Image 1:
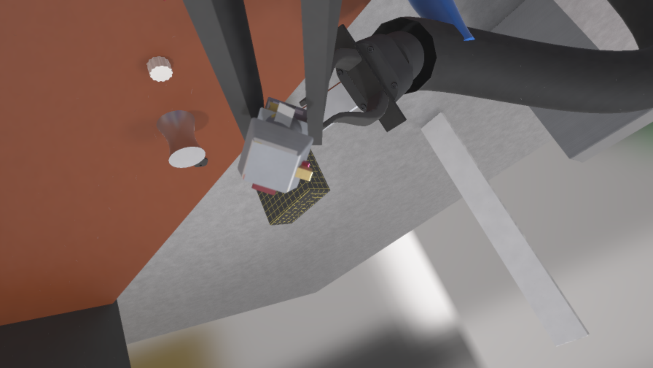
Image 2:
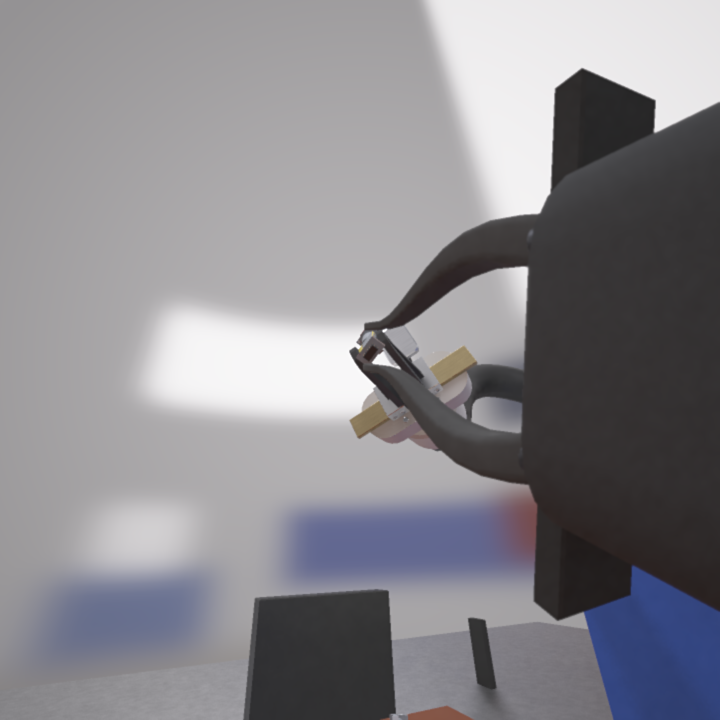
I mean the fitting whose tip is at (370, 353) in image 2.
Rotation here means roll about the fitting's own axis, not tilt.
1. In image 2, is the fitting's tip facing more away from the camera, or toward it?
toward

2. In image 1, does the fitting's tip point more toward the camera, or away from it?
away

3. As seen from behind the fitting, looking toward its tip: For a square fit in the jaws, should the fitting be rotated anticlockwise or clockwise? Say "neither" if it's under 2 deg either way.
anticlockwise
